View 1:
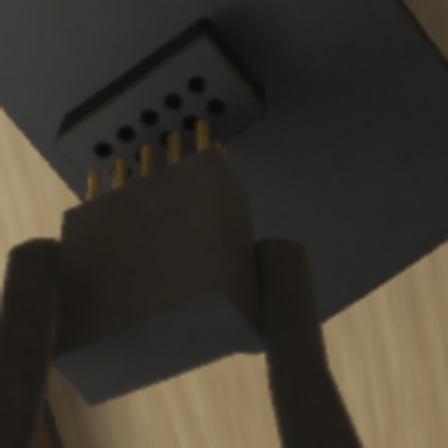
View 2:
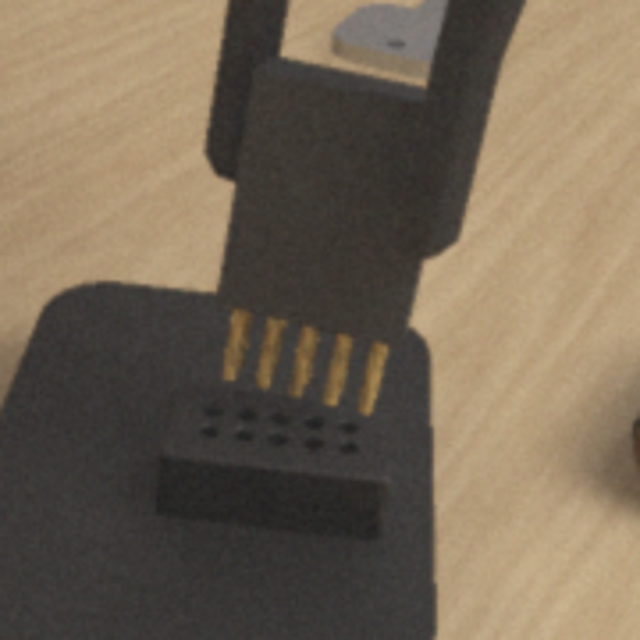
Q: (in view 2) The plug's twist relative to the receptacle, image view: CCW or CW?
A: CW
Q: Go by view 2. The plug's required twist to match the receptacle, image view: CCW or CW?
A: CCW
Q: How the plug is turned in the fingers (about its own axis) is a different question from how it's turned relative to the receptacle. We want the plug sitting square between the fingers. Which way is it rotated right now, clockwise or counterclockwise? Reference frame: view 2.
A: Right now it's rotated counterclockwise, by 30°.
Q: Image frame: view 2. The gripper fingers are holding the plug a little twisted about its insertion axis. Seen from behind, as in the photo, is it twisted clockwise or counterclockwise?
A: Counterclockwise
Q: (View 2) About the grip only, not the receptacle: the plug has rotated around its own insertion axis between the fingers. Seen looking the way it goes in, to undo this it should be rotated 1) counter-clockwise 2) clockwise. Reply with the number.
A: 2
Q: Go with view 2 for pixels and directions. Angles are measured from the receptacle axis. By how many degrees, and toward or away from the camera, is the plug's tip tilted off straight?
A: 11 degrees, toward the camera.
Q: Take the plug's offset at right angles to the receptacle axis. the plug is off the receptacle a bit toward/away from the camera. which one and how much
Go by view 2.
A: away, 2 mm
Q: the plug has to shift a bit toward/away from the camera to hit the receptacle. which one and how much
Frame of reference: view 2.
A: toward, 2 mm
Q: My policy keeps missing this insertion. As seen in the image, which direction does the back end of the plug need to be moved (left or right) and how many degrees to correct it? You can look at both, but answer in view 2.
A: Left, 4 degrees
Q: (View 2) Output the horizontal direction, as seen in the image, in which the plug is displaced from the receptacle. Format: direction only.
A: right
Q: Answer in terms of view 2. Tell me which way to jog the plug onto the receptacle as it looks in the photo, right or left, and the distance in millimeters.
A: Left, 2 millimeters
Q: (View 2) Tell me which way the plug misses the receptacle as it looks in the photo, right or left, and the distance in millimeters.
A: Right, 2 millimeters
